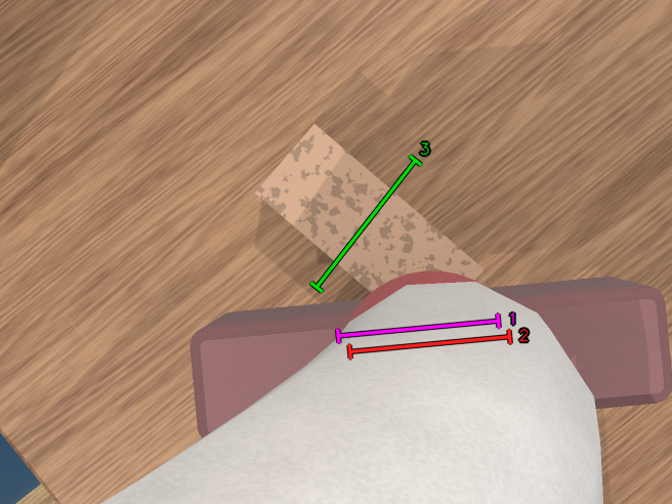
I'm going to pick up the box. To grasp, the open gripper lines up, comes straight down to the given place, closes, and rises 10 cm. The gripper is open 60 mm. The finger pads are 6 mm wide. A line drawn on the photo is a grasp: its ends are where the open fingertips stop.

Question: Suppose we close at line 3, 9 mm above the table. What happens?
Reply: It's held firmly, and lifts cleanly.
